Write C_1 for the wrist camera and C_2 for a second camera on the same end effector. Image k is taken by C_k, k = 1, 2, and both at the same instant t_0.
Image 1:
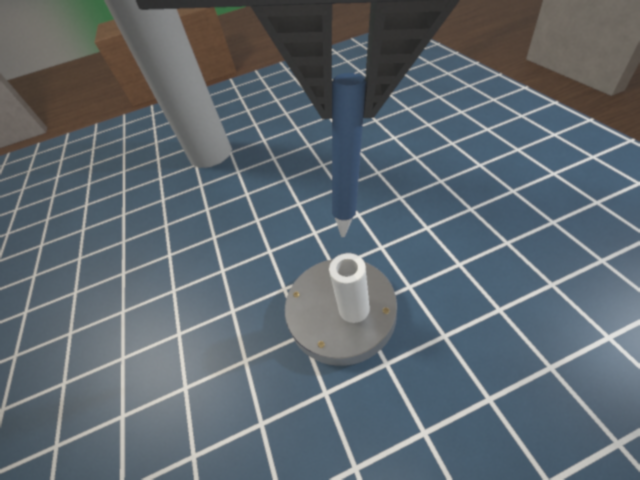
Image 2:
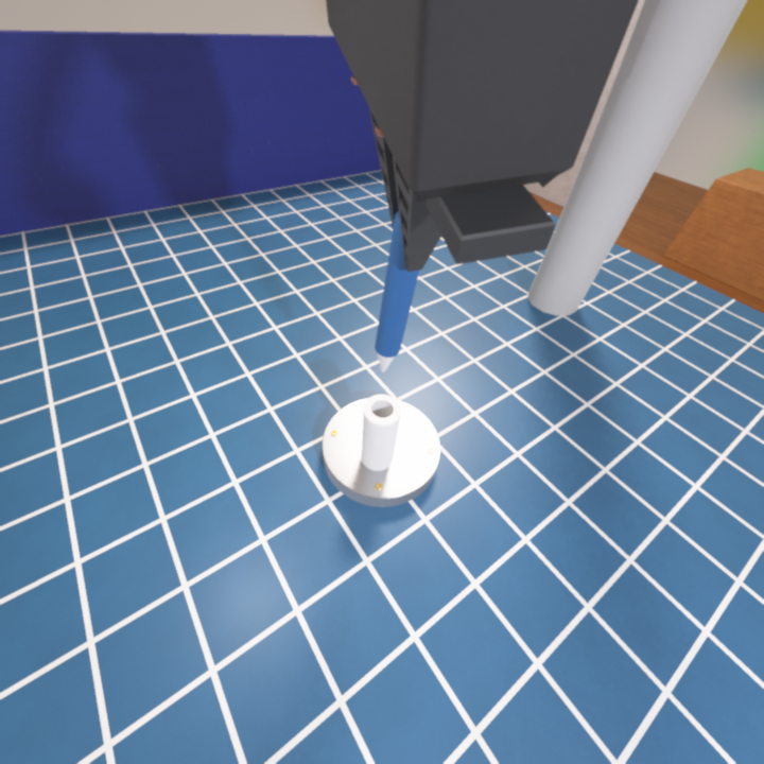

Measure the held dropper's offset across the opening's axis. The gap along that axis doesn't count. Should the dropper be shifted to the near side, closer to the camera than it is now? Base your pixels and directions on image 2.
No
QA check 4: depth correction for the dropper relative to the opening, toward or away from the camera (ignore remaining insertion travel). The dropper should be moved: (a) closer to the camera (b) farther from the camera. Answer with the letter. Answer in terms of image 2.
b
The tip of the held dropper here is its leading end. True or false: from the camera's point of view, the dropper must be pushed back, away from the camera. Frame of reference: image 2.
True
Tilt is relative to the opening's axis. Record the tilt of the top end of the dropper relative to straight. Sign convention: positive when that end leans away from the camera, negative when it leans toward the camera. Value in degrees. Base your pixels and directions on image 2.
-7°
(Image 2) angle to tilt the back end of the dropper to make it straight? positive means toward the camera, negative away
-7°
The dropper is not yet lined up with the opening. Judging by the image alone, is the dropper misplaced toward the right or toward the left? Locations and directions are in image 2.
Toward the left
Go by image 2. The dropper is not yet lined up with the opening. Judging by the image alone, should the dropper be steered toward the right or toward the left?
Toward the right
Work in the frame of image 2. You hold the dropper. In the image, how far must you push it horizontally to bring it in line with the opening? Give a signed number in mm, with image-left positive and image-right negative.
-2 mm
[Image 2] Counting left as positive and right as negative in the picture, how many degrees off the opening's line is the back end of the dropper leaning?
-3°
